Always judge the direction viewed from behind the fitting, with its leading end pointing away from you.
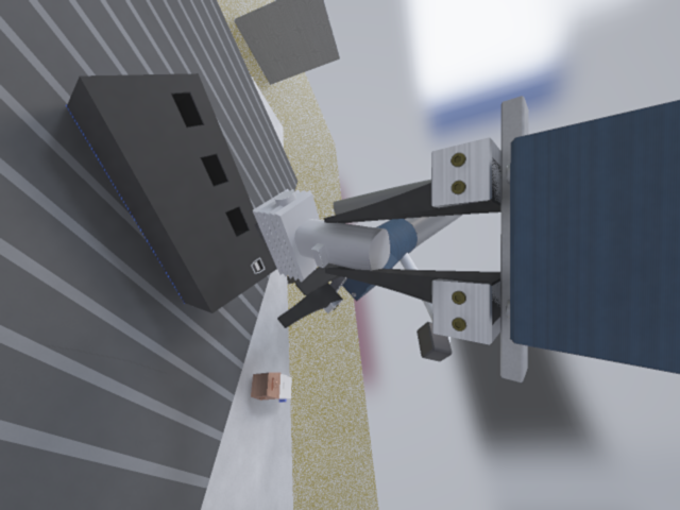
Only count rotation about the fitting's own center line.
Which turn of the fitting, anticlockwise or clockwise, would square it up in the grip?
clockwise
